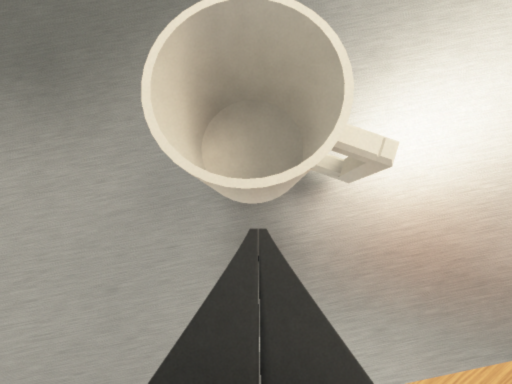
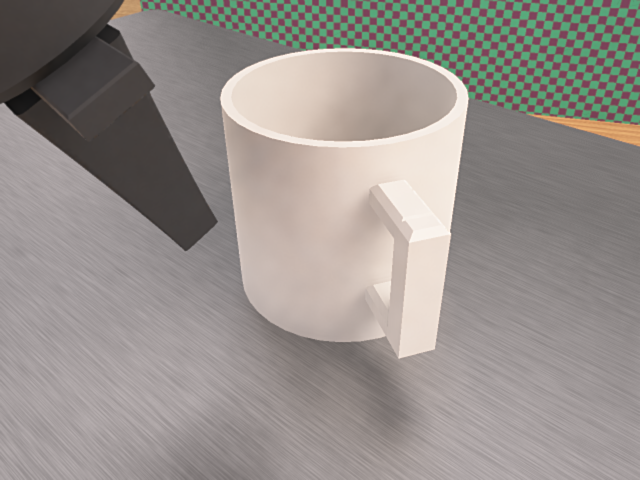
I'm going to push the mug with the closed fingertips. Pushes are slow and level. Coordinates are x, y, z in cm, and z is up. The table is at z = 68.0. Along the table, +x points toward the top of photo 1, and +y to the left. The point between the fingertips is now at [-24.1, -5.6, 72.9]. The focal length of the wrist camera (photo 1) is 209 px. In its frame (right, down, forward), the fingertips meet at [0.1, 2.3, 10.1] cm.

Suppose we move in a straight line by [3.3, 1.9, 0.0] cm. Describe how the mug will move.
It slides, and turns clockwise by about 15° (seen from above).

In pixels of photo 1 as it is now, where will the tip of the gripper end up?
[220, 172]

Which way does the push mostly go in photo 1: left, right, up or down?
up

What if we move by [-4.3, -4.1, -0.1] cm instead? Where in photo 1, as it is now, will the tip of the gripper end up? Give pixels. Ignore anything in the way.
[347, 334]

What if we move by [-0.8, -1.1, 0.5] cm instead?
[282, 260]

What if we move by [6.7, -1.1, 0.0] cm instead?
[278, 109]

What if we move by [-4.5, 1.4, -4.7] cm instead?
[237, 300]

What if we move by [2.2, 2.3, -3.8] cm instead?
[224, 201]

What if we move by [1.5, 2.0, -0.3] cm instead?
[219, 208]
